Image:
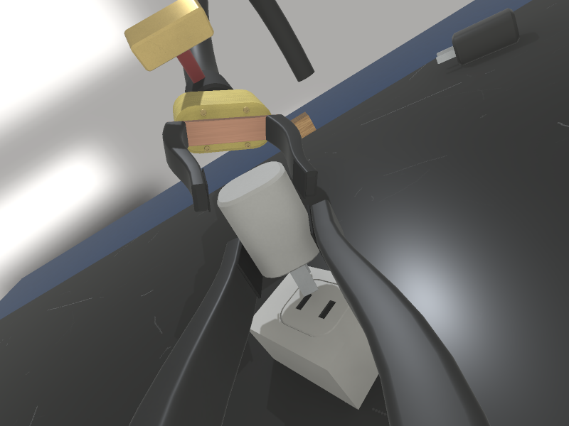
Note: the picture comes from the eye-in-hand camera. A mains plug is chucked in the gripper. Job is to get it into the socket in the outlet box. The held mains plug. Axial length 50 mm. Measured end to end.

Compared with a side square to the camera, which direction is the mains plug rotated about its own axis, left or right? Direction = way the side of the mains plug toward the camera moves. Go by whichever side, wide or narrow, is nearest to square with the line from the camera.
Left
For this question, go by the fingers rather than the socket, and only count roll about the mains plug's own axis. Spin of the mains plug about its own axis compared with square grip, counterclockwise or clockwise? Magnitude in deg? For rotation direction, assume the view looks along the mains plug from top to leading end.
10° counterclockwise
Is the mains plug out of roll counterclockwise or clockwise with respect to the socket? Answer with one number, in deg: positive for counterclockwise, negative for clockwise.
-34
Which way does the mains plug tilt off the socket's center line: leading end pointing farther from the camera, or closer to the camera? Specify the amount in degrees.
0°
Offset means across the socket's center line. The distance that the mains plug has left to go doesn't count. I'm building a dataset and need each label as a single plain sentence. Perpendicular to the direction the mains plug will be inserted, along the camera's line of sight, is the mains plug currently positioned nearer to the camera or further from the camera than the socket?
It is positioned further from the camera.
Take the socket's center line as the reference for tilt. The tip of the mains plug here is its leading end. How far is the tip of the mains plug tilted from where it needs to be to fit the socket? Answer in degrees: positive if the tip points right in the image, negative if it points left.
-4°
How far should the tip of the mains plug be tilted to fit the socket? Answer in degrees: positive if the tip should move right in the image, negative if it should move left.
+4°
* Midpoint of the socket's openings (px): [315, 305]
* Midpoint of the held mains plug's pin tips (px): [307, 283]
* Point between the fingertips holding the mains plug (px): [284, 235]
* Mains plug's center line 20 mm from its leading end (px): [286, 246]
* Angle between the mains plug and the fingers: 90°
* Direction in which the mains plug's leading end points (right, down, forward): [0.44, 0.80, 0.41]
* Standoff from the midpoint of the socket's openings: 1 mm
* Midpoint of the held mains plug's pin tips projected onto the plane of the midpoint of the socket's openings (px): [308, 285]
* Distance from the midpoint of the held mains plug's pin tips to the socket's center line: 12 mm
